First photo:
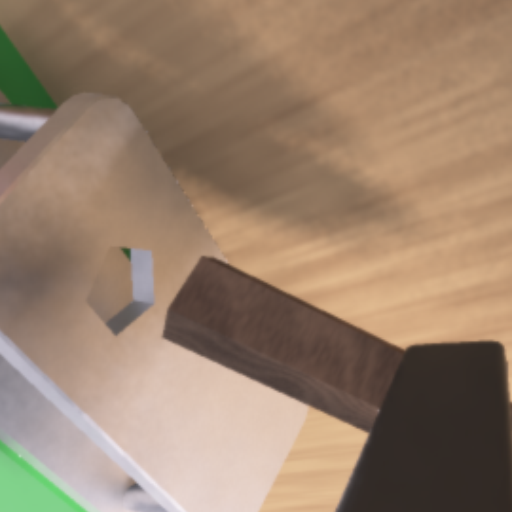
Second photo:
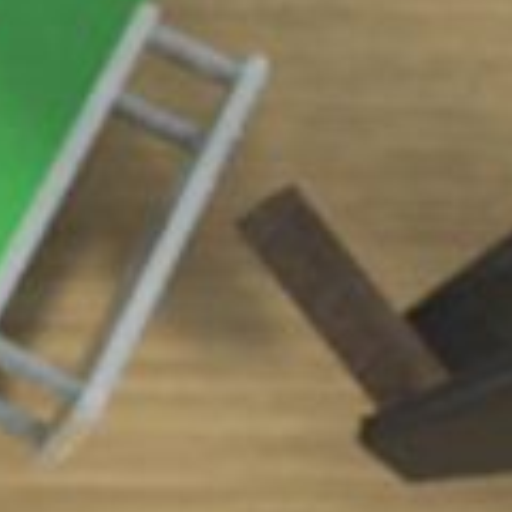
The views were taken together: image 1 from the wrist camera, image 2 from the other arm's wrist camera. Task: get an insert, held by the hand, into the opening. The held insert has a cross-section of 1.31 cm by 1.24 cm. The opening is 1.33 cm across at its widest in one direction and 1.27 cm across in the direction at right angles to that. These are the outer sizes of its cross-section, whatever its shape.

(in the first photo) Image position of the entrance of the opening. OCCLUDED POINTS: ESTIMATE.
(124, 287)
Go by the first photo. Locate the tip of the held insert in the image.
(187, 292)
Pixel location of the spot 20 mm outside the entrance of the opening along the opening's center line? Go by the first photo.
(247, 308)
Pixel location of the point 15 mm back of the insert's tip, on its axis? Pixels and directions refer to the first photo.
(289, 341)
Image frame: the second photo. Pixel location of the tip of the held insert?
(263, 206)
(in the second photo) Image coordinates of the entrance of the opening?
(198, 188)
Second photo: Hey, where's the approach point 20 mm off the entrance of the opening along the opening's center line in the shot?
(296, 237)
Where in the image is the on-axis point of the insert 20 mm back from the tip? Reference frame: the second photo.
(331, 290)
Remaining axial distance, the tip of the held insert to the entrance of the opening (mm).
12.1 mm
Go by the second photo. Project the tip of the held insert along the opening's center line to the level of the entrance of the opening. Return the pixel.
(204, 176)
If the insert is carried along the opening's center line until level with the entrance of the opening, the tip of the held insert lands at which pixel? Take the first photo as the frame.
(112, 280)
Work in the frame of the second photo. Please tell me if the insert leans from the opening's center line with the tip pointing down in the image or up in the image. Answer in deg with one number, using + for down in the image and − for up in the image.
-24
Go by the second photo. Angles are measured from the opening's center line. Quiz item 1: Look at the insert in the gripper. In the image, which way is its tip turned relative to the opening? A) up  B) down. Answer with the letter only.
A
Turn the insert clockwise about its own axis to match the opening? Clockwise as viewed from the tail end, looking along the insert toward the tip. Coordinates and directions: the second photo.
no
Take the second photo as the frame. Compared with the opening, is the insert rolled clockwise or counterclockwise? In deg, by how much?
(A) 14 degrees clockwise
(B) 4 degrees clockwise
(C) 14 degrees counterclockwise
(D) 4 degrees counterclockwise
B
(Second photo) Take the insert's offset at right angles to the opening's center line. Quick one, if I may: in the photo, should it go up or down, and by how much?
Down, 2.5 mm
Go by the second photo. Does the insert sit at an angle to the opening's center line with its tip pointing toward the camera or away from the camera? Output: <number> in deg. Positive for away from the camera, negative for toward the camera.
20
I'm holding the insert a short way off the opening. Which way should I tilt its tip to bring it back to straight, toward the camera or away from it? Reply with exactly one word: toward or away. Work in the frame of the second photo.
toward
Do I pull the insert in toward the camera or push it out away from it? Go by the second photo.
Pull it in toward the camera, 0.9 mm.
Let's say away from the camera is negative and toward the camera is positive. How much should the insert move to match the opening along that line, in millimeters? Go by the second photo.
+0.9 mm
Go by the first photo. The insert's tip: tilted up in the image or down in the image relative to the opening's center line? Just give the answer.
up
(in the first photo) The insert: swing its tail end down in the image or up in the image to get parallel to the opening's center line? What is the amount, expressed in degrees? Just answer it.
17 degrees up
